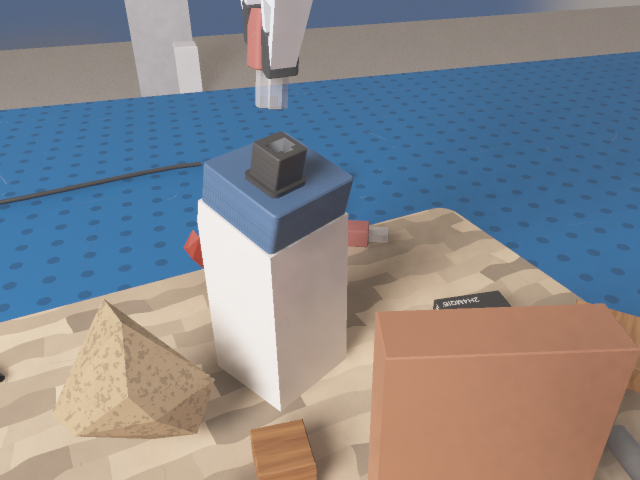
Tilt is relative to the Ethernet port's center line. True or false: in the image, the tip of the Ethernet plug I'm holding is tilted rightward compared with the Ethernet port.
True
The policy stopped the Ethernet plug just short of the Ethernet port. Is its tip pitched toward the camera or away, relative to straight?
Its tip is pitched toward the camera.
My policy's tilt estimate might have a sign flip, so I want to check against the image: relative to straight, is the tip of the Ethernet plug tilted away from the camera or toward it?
The tip is tilted toward the camera.
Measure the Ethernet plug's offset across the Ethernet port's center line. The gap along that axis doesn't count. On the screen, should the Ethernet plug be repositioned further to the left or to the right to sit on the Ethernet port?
It should be repositioned further to the right.
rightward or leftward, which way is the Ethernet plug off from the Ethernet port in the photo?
leftward
